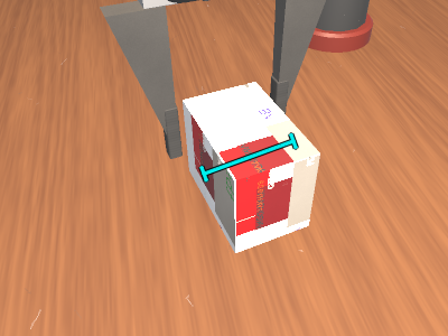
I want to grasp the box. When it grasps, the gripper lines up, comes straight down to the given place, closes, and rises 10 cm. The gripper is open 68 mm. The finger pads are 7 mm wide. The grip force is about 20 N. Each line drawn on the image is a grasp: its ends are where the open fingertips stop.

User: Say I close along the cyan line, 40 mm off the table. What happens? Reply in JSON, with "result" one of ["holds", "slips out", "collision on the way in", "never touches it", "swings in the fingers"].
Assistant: {"result": "holds"}
